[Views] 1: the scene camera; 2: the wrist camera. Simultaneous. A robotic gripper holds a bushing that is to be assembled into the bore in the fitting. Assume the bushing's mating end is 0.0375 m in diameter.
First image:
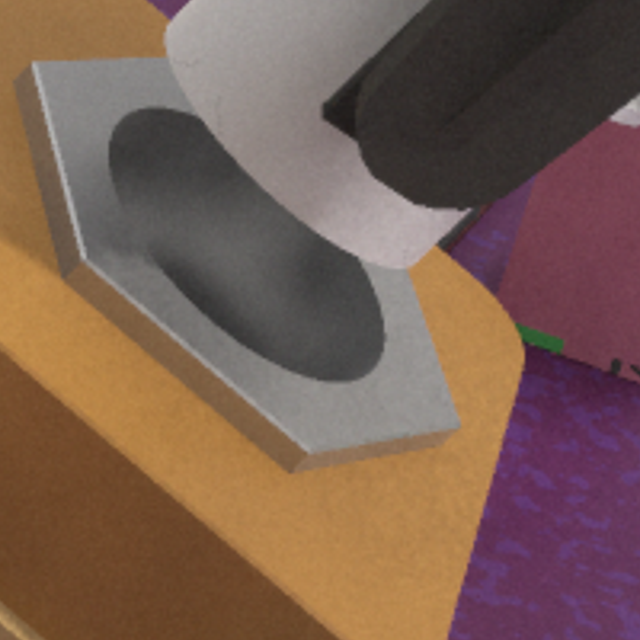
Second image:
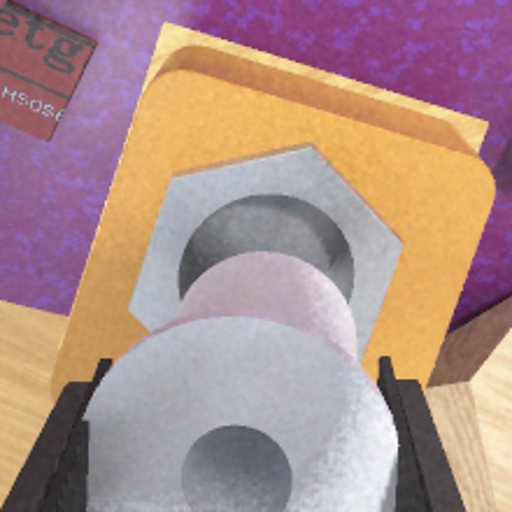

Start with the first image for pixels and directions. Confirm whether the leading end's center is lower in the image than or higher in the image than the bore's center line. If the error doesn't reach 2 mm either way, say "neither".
higher
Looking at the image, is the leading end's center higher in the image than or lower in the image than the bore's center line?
higher
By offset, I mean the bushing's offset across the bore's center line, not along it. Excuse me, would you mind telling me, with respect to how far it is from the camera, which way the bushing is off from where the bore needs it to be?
Too near the camera
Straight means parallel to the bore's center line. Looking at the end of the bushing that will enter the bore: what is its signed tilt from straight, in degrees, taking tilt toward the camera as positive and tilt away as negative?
7°
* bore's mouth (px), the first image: [247, 241]
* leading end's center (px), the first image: [293, 139]
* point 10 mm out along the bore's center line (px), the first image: [304, 185]
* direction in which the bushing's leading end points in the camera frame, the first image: [-0.61, 0.70, 0.37]
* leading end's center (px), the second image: [264, 342]
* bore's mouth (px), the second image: [267, 278]
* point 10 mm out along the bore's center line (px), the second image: [266, 307]
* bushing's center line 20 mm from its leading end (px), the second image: [249, 417]
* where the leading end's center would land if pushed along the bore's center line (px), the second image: [266, 298]
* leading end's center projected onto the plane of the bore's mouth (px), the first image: [213, 219]
